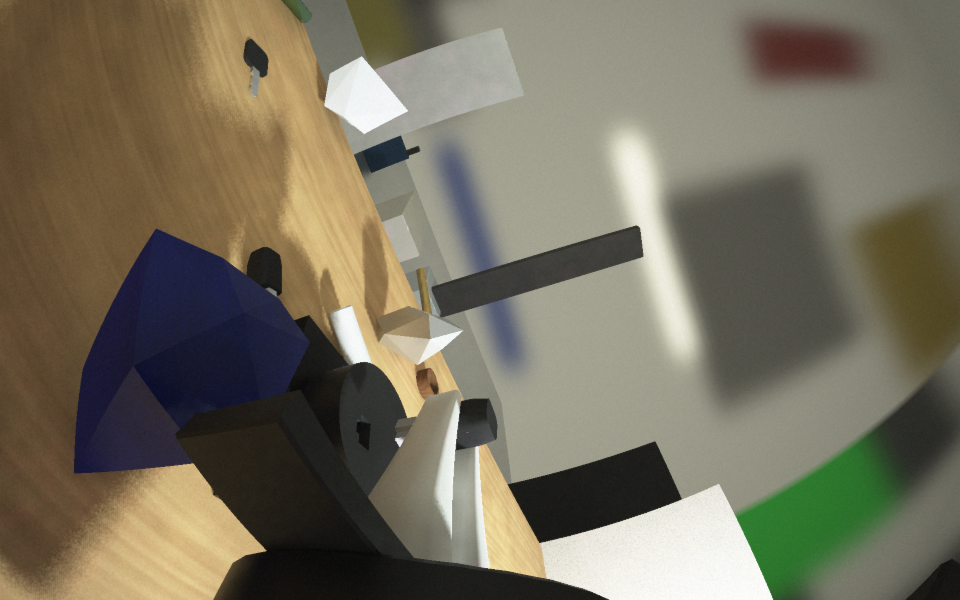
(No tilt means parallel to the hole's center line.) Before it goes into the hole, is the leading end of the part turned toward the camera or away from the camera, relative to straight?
away

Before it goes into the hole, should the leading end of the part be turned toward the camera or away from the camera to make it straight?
toward

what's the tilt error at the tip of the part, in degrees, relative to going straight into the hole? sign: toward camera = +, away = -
-2°

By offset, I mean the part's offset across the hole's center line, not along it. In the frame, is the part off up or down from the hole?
down

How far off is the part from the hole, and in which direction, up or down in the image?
3.6 mm down

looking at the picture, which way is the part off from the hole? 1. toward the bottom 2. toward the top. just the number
1

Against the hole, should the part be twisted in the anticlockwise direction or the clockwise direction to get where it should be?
anticlockwise

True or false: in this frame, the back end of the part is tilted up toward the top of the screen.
False

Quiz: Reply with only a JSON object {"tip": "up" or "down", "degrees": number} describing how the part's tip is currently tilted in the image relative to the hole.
{"tip": "up", "degrees": 2}

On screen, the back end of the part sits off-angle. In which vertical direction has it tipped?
Down

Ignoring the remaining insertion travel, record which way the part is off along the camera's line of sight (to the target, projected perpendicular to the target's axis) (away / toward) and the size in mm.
Away, 3.1 mm

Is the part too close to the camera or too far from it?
Too far

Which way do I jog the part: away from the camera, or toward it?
toward
